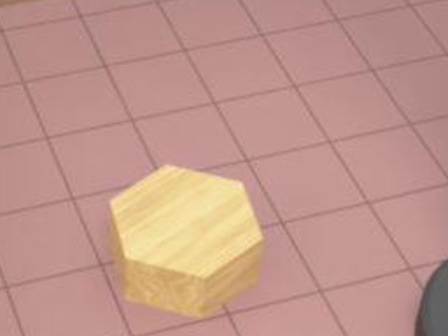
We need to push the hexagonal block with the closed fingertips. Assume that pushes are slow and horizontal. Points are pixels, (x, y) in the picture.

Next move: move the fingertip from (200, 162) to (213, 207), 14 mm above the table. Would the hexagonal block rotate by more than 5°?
Yes
